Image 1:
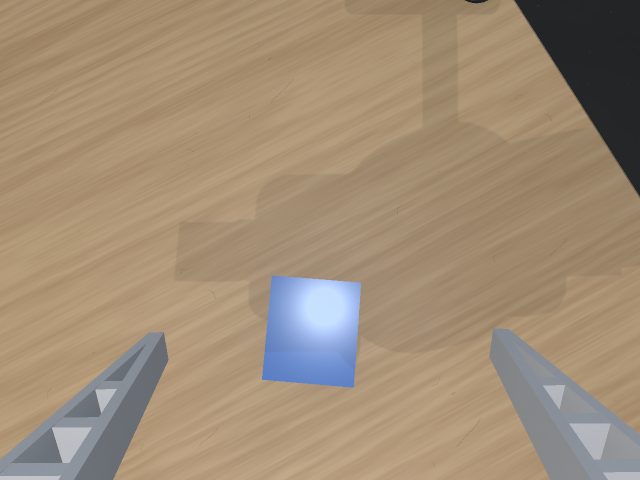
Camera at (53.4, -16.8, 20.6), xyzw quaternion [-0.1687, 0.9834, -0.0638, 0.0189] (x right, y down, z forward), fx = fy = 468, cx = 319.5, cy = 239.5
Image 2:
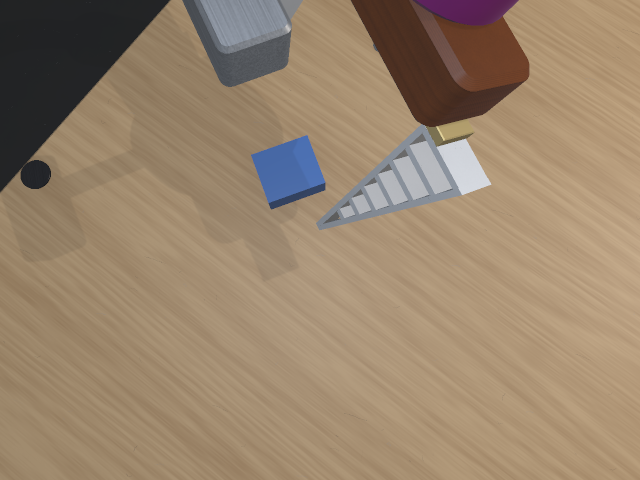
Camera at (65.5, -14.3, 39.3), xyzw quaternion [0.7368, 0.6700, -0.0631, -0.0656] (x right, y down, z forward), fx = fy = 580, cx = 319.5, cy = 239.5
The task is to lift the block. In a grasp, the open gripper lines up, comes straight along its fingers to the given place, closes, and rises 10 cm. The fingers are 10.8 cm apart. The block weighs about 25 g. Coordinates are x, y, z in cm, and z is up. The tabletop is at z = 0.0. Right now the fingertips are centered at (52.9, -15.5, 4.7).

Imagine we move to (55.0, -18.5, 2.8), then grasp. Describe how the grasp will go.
The fingers miss it, and close on air.

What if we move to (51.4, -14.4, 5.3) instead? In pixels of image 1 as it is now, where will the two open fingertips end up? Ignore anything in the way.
(193, 396) and (536, 394)

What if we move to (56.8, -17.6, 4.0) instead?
(94, 250) and (395, 246)

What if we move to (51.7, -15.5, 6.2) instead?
(186, 364) and (547, 361)

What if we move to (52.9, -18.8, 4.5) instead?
(203, 254) and (517, 250)

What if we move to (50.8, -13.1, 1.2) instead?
(222, 413) and (494, 411)
